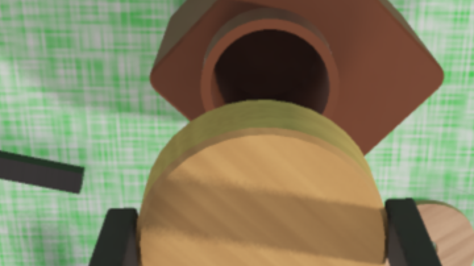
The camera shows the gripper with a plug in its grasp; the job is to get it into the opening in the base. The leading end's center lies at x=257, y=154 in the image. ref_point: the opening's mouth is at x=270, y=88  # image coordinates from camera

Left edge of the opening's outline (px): x=210, y=91
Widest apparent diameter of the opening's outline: 119 px
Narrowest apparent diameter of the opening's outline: 114 px
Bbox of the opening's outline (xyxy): [210, 29, 329, 143]
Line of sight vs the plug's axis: 22 degrees
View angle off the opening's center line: 18 degrees
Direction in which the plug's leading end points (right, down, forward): [-0.06, -0.44, 0.89]
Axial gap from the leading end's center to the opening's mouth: 45.0 mm
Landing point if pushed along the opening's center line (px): x=255, y=94
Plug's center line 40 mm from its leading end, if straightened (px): x=260, y=234
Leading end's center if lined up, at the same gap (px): x=275, y=147
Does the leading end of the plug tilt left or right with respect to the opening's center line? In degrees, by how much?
Left, 1 degree
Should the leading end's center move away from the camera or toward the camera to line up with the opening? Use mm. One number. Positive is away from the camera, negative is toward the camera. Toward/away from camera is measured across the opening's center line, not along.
-1.5
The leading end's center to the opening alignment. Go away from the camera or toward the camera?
Toward
